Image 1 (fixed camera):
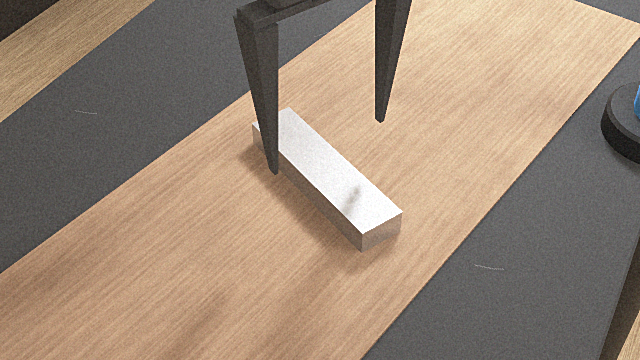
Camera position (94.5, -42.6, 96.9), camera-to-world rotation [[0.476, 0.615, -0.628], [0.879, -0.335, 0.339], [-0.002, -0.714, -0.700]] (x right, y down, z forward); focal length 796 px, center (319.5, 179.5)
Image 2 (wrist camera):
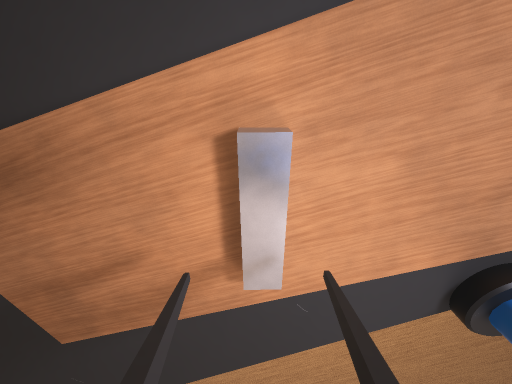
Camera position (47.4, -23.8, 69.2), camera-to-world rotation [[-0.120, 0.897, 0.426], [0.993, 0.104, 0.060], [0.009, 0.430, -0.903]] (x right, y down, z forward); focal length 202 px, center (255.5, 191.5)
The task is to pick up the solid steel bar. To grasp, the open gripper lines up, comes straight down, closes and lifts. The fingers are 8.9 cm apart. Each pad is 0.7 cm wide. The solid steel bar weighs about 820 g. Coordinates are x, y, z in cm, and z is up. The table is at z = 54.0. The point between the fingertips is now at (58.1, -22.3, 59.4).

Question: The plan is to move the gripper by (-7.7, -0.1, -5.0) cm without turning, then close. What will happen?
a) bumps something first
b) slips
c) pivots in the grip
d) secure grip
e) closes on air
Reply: c
